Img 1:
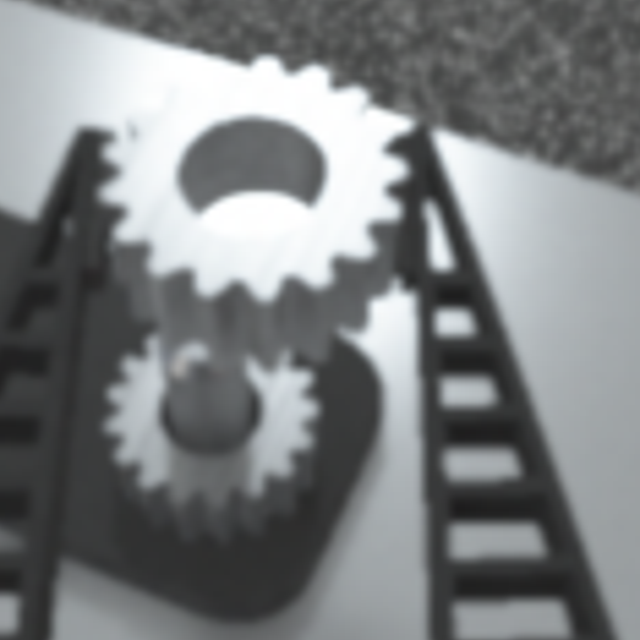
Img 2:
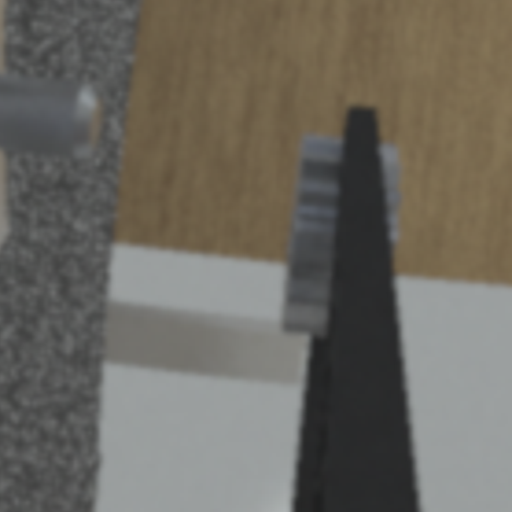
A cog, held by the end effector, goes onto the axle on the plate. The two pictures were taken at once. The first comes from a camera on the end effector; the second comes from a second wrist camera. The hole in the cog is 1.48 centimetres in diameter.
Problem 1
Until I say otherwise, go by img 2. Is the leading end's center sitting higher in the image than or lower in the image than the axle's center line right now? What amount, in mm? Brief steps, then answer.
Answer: Leading end at (291, 232), axle at (95, 123)
Gap along the axis ≈ 30.5 mm
Pushed straight on, it lands at (86, 207)
Its miss has a component of 85.2 px down in the image
Scale that way ≈ 6.86 px/mm
Offset = 85.2 / 6.86 = 12.4 mm
Answer: 12.4 mm lower
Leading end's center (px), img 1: (257, 253)
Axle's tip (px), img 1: (200, 334)
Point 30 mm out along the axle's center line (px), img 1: (181, 186)
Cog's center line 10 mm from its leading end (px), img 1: (254, 193)
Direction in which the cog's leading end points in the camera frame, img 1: [0.00, 0.69, 0.72]
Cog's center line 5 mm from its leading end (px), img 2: (326, 236)
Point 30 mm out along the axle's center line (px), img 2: (298, 147)
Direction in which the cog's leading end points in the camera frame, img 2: [-0.99, -0.12, -0.12]
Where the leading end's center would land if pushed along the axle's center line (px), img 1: (266, 398)

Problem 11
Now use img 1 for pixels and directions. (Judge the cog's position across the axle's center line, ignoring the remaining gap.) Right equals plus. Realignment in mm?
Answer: -7.3 mm

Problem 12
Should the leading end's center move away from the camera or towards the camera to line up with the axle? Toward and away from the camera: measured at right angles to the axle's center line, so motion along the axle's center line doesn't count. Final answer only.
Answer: Away

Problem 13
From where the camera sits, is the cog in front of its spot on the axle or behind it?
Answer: in front
